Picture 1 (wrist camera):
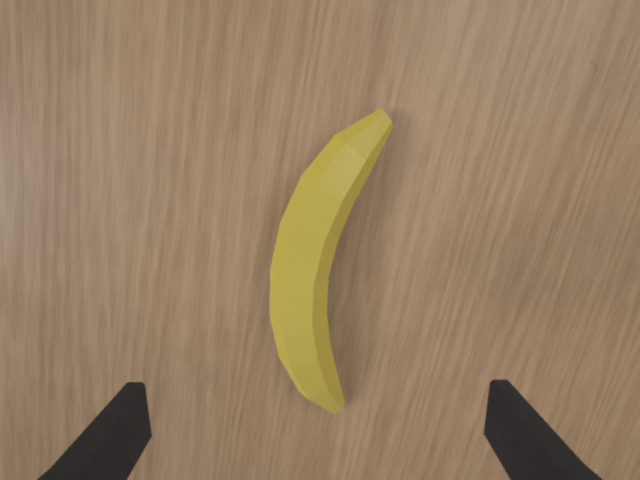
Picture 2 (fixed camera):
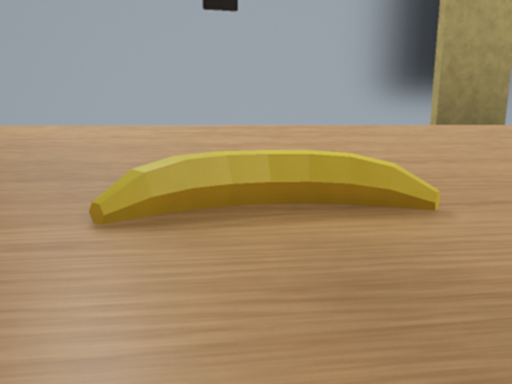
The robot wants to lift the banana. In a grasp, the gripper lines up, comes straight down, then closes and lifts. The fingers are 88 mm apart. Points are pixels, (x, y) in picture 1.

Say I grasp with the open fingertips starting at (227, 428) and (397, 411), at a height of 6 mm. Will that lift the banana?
No
